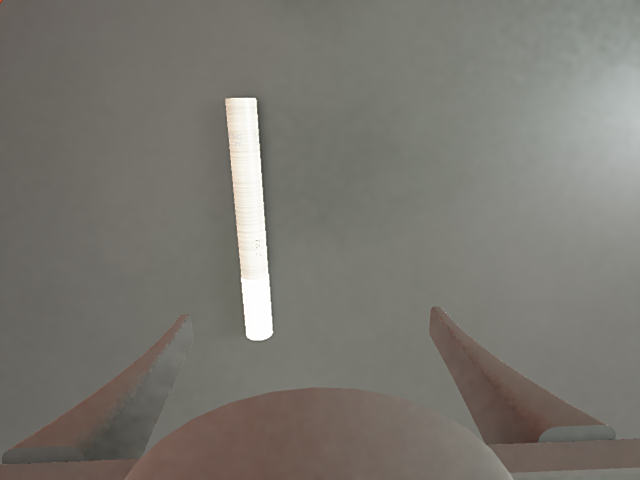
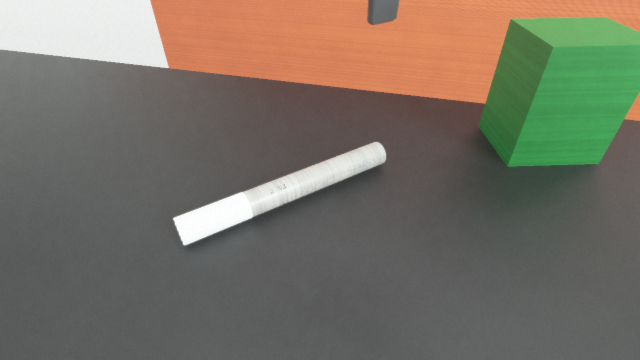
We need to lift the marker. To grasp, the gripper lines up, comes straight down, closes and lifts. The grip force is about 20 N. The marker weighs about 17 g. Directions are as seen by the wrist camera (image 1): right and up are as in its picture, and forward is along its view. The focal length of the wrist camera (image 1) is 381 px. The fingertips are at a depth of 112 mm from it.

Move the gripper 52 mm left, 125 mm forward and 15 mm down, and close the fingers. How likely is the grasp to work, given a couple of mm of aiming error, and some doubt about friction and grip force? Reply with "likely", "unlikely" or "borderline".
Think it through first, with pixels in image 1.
Open fingertips: (176, 305) and (289, 302)
Their height above the table: 7 mm
Way in: clear.
The fingers overlap it by 9 mm from their tips.
Width at the pads: 16 mm
Once gripped, the pads press on it about 5° from head-on.
Weight: about 17 g
Center of mass: (251, 227), 49 mm horizontally from the middle of where it's gripped
The pads can hold that.
Answer: likely

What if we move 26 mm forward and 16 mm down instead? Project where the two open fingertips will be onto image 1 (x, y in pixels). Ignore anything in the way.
(216, 356) and (409, 349)

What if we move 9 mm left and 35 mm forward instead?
(200, 307) and (381, 301)

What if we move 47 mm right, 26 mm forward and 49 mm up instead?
(346, 176) and (537, 172)

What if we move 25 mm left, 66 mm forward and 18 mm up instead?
(187, 256) and (336, 252)

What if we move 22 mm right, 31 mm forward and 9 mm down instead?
(280, 331) and (464, 325)

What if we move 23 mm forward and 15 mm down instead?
(214, 354) and (411, 347)
